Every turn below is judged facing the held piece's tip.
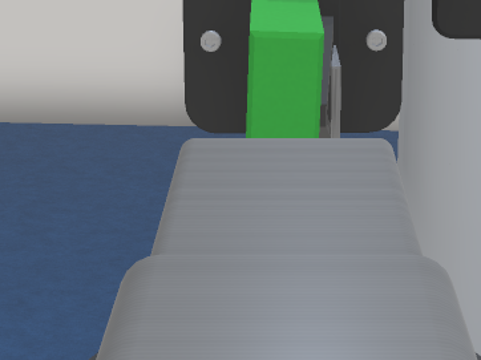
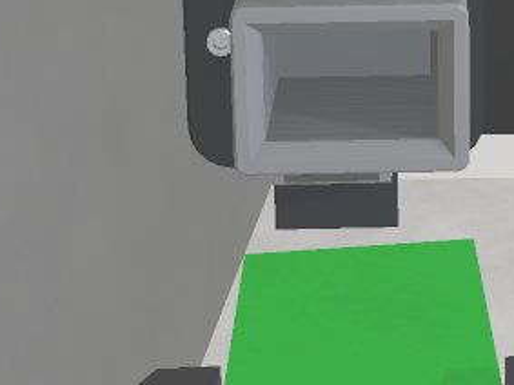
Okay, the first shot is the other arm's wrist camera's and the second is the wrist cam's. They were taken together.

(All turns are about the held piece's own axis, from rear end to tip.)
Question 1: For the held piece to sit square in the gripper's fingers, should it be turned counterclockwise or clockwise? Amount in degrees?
Counterclockwise, 2°
